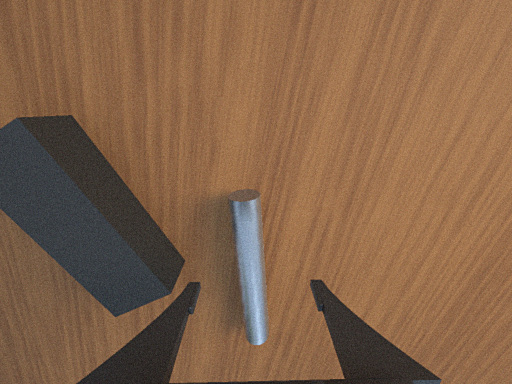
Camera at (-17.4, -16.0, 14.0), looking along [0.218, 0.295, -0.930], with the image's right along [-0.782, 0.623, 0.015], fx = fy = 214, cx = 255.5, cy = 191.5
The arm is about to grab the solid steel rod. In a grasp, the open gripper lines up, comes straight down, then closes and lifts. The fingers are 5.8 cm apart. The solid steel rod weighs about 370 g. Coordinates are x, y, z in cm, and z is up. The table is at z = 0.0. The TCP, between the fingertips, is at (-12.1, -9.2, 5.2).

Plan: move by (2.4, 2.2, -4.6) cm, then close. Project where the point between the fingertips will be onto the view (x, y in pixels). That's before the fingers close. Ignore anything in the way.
(248, 270)

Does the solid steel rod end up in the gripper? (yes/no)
yes

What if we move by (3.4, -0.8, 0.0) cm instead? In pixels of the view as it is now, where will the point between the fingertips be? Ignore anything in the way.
(198, 304)

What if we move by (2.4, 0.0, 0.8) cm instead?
(220, 317)

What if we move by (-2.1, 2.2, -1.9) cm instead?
(303, 264)

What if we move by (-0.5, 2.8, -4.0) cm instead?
(284, 260)
